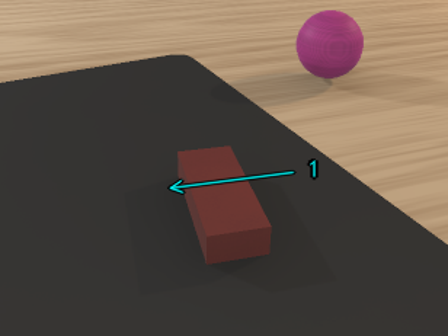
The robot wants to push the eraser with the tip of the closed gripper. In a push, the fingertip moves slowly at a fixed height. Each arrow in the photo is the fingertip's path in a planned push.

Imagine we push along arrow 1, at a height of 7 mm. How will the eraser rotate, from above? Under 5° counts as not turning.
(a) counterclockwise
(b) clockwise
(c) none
a
